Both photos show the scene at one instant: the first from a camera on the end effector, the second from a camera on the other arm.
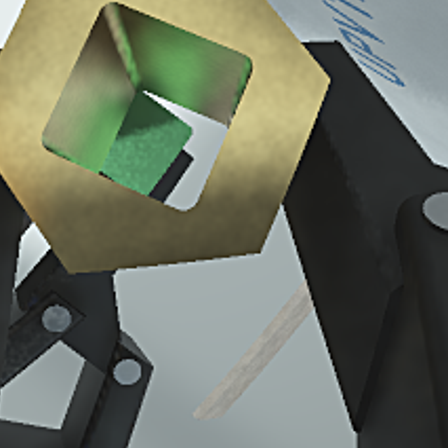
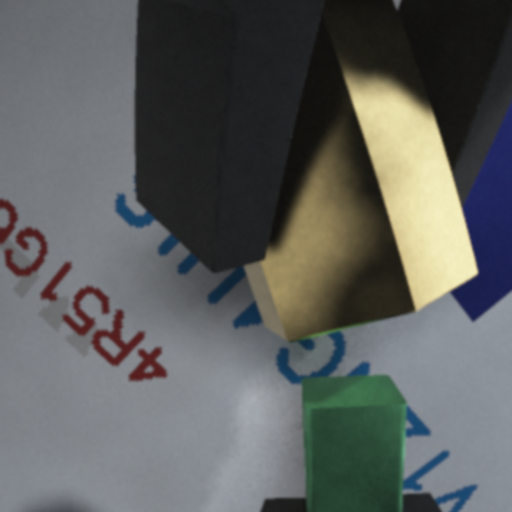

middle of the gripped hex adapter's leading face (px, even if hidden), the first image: (163, 154)
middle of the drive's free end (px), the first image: (134, 140)
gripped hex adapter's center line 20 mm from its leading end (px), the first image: (157, 135)
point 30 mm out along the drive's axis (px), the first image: (179, 158)
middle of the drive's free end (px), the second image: (350, 389)
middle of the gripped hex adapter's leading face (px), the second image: (367, 301)
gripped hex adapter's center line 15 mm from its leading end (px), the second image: (332, 188)
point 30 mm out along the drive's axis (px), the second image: (348, 158)
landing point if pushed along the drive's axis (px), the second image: (366, 388)
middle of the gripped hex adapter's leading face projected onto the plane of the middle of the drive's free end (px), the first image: (147, 147)

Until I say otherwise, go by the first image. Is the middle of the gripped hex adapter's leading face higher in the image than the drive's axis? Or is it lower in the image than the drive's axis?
lower

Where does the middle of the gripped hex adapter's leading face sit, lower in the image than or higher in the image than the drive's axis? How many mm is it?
lower, 1.1 mm

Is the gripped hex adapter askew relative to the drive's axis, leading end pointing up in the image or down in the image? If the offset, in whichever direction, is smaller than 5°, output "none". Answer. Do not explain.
down

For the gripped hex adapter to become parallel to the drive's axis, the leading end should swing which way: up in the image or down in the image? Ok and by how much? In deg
up, 10°

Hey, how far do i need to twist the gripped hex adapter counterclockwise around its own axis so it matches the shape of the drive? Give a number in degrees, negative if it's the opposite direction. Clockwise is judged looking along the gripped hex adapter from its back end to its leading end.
-12

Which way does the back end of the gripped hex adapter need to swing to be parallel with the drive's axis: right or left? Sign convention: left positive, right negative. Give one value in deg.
-13
